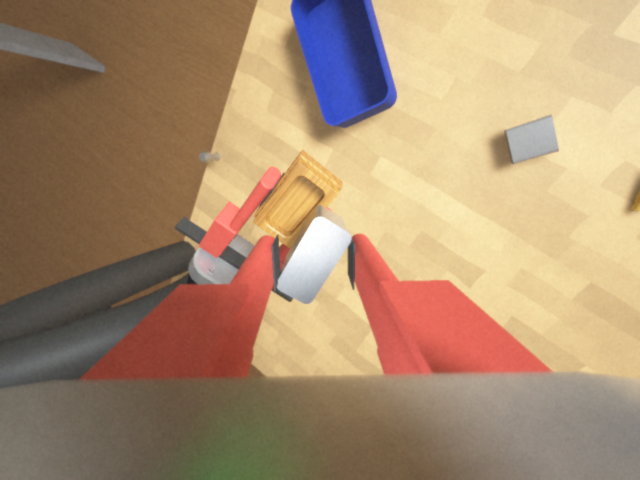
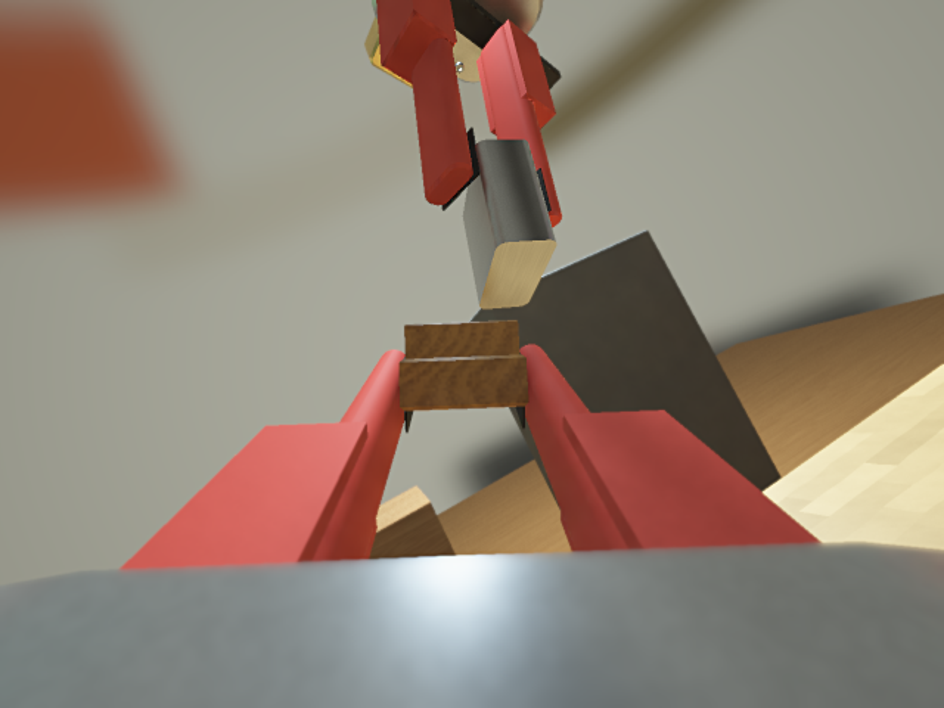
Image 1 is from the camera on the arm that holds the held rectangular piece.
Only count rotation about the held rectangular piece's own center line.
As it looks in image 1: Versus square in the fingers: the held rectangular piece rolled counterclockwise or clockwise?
Clockwise
